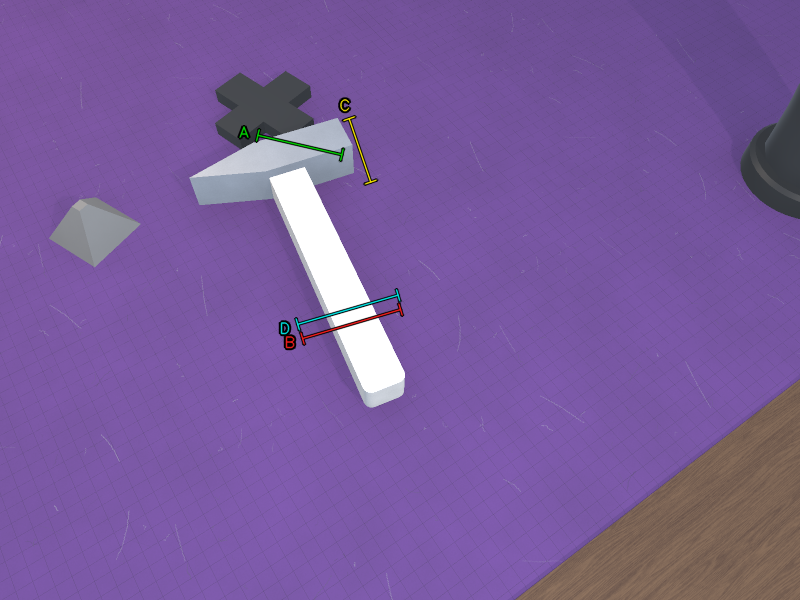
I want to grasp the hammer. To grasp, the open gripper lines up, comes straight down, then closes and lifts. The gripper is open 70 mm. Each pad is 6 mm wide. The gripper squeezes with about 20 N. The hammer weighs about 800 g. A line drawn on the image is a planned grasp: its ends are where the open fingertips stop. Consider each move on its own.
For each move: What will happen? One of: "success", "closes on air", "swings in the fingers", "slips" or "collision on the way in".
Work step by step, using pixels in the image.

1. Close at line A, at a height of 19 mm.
Open fingertips: (257, 135) and (341, 154)
Way in: a finger hits the hammer at (340, 146).
Answer: collision on the way in

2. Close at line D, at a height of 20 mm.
Open fingertips: (297, 324) and (398, 295)
Way in: clear.
The fingers overlap it by 3 mm from their tips.
Width at the pads: 28 mm
Once gripped, the pads press on it head-on.
Weight: about 800 g
Center of mass: (291, 173), 133 mm horizontally from the middle of where it's gripped
That's more twist than the pads can resist.
Answer: swings in the fingers
